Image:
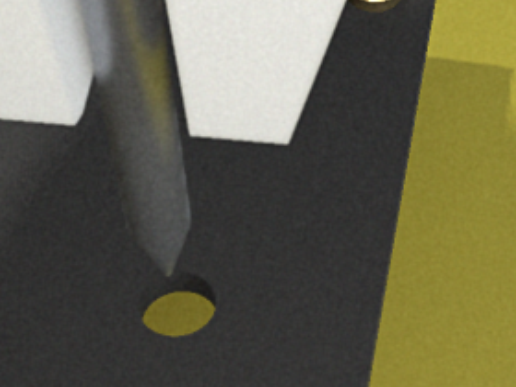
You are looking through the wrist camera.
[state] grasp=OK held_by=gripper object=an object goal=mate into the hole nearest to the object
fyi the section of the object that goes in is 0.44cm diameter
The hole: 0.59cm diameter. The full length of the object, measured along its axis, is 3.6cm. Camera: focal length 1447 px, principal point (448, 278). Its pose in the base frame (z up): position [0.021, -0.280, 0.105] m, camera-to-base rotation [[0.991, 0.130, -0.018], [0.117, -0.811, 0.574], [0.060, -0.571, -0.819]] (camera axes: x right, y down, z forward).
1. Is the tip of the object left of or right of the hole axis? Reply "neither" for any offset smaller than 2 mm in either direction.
neither

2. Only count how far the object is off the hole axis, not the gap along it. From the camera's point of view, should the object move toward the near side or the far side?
Toward the far side.

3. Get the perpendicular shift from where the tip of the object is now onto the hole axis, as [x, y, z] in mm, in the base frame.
[0.0, 1.0, 0.0]

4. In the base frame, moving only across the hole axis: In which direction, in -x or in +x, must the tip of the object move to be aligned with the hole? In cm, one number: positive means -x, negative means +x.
0.00

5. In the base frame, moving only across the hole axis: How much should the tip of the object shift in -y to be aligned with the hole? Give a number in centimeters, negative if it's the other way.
-0.10

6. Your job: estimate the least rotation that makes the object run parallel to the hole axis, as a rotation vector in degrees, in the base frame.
[-3, -1, 0]

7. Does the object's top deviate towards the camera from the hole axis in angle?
Yes

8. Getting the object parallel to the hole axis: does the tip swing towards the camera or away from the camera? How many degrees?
3° towards

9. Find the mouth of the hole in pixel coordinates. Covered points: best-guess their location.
(177, 303)

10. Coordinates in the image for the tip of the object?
(167, 272)

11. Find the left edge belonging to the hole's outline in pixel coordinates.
(138, 310)

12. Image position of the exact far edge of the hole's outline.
(171, 272)

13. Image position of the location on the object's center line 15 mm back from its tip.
(145, 148)

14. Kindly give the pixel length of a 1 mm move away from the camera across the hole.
10.8

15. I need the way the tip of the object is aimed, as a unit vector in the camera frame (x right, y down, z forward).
[-0.07, 0.53, 0.84]

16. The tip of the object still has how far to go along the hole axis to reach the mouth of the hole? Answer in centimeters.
0.55 cm

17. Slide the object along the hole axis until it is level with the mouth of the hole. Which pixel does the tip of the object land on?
(174, 314)

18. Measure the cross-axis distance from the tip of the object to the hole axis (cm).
0.10
